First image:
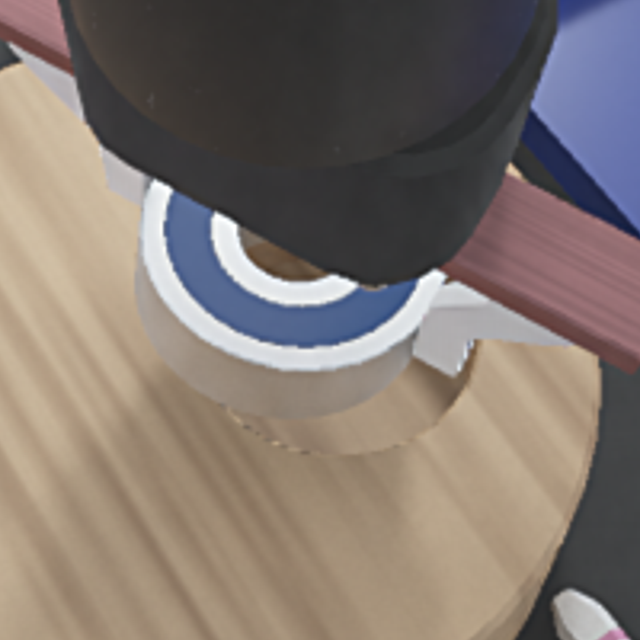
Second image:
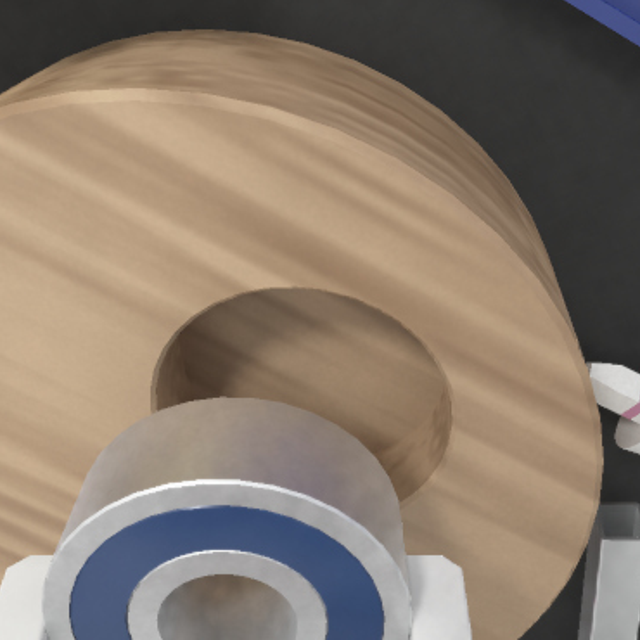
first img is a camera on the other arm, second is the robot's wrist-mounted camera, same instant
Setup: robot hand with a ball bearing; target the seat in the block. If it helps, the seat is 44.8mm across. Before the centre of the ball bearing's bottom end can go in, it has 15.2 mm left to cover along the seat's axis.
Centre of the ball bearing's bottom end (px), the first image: (281, 287)
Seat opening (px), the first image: (335, 325)
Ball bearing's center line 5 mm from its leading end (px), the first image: (286, 269)
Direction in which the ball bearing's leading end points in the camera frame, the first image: [-0.09, 0.47, 0.88]
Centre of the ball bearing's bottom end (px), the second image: (240, 529)
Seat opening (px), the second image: (301, 419)
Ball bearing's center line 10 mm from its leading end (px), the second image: (232, 591)
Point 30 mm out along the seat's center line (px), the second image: (267, 595)
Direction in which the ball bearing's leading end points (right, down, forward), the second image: [0.00, -0.40, 0.92]
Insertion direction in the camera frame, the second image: [0.09, -0.44, 0.89]
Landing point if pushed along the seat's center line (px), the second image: (260, 450)
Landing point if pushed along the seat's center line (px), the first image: (278, 339)
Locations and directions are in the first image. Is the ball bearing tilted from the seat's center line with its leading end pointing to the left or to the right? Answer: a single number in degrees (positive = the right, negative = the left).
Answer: -6
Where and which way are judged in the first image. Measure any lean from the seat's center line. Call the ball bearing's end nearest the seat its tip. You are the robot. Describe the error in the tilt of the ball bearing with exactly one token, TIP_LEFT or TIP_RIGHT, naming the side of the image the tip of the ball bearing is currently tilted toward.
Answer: TIP_LEFT
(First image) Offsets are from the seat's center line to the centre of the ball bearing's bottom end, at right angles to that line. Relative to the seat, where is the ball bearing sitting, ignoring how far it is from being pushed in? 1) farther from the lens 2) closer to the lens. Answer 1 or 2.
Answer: 2
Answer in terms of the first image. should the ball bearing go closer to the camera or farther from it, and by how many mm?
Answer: farther from the camera, 3.4 mm
